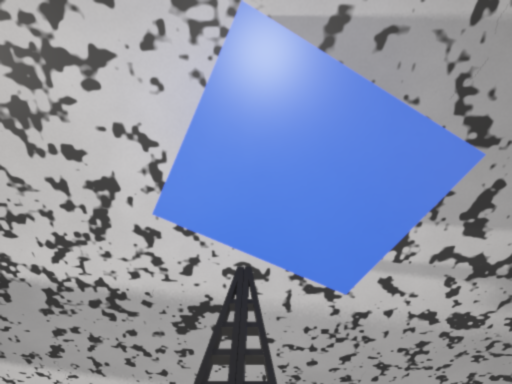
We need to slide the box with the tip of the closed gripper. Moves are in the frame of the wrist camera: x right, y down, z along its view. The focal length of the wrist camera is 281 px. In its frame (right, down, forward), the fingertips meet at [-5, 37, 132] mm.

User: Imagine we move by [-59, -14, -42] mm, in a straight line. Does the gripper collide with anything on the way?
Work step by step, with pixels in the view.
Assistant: Path of the gripper's tip: [244, 269] to [54, 263]
Height above the table: 12 mm to 43 mm
Nothing is in the way.
Answer: No
